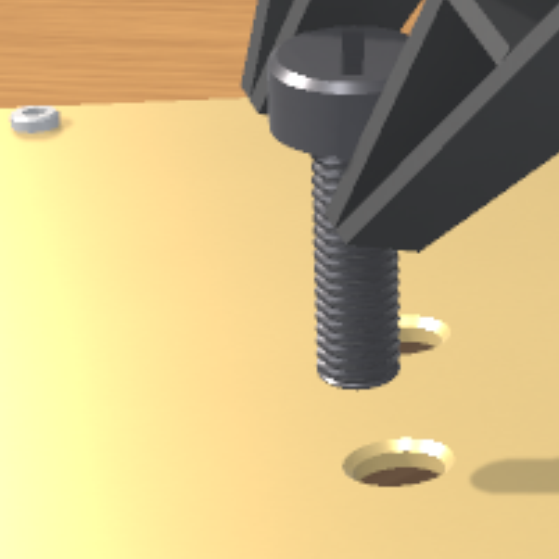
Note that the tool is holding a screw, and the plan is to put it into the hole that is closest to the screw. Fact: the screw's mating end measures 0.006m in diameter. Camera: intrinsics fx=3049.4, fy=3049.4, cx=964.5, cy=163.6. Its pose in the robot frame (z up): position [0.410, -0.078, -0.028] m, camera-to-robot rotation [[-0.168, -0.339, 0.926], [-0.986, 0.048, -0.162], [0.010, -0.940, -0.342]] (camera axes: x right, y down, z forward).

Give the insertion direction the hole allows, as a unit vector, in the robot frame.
[0.00, 0.00, -1.00]
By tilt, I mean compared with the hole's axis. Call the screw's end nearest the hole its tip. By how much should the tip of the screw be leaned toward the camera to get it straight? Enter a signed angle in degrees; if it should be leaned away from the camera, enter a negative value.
5°
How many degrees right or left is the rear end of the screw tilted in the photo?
2° right.
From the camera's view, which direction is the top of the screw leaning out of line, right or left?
Right
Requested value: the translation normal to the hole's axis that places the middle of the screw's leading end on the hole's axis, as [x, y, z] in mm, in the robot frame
[2.8, -2.3, 0.0]
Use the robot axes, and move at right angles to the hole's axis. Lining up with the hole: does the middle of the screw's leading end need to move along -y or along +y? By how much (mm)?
-y, 2.3 mm
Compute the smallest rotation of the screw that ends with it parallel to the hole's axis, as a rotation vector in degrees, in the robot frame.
[-2, 5, 0]
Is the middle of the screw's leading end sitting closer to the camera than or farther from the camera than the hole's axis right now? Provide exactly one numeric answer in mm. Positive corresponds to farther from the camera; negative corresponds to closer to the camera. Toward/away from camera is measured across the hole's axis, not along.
-2.7
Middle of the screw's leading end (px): (358, 371)
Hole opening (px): (398, 462)
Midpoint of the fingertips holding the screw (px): (328, 168)
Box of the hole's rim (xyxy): [352, 442, 444, 482]
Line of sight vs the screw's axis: 62°
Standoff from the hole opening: 8.6 mm
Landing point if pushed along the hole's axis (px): (365, 481)
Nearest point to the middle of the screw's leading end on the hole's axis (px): (392, 354)
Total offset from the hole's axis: 3.7 mm
